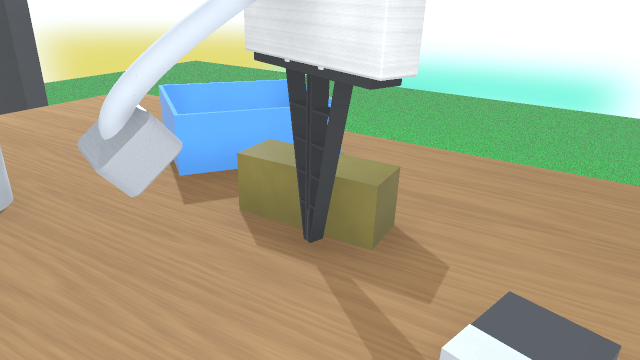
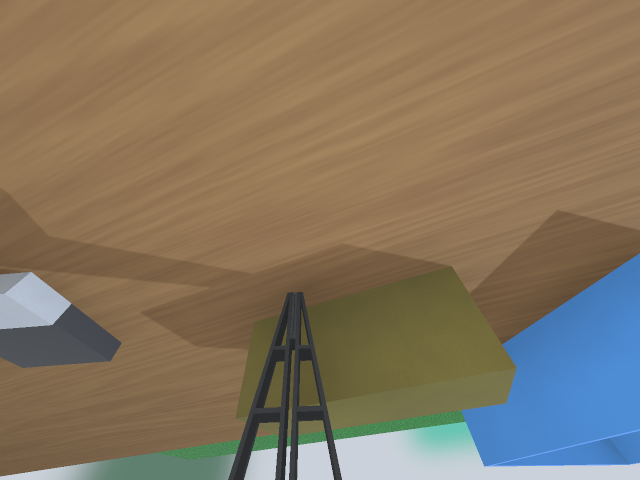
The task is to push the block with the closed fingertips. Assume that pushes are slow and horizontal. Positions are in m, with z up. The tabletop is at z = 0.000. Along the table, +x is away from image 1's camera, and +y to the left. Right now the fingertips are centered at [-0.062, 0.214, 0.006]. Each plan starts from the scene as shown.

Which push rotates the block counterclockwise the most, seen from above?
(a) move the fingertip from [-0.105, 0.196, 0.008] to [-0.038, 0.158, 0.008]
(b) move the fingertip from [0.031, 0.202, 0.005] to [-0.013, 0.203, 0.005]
(a)

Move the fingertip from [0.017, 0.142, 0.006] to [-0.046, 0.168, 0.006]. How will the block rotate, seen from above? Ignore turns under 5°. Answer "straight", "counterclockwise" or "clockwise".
clockwise

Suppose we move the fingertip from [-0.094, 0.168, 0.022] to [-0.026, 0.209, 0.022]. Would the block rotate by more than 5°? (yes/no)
yes
